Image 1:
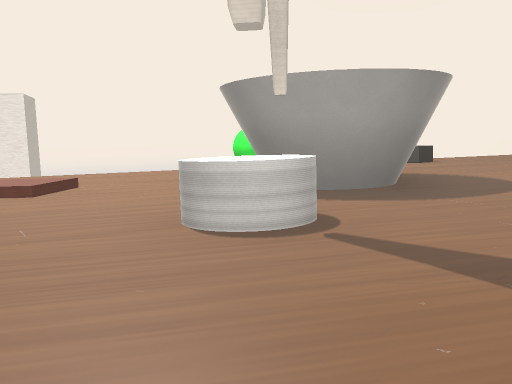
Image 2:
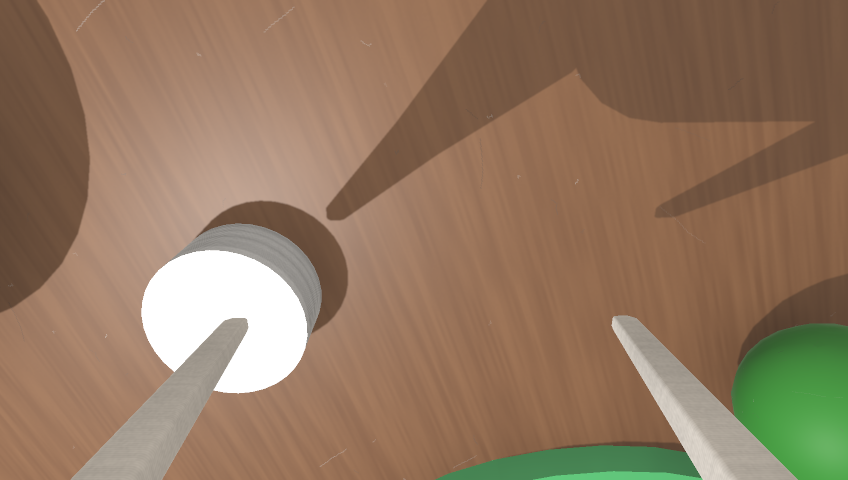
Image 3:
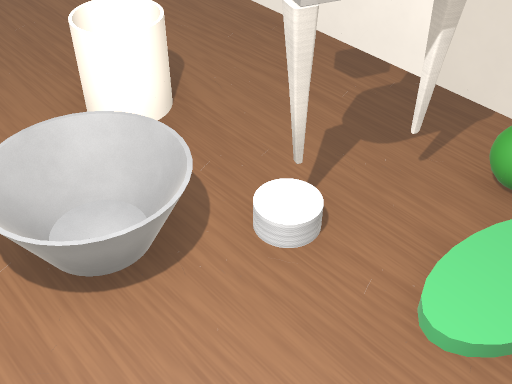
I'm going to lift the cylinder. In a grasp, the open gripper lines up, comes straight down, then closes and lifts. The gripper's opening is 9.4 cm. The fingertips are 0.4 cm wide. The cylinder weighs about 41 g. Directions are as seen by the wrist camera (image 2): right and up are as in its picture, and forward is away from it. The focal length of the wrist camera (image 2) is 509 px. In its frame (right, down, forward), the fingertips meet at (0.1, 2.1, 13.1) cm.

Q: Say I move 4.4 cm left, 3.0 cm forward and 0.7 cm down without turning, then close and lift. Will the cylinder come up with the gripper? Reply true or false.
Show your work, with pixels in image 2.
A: Open fingertips: (144, 331) and (439, 329)
Their height above the table: 1.8 cm
Way in: clear.
The fingers overlap it by 0.4 cm from their tips.
Width at the pads: 4.9 cm
Once gripped, the pads press on it about 10° from head-on.
Weight: about 41 g
Center of mass: (237, 307), 0.5 cm horizontally from the middle of where it's gripped
The pads can hold that.
Answer: true
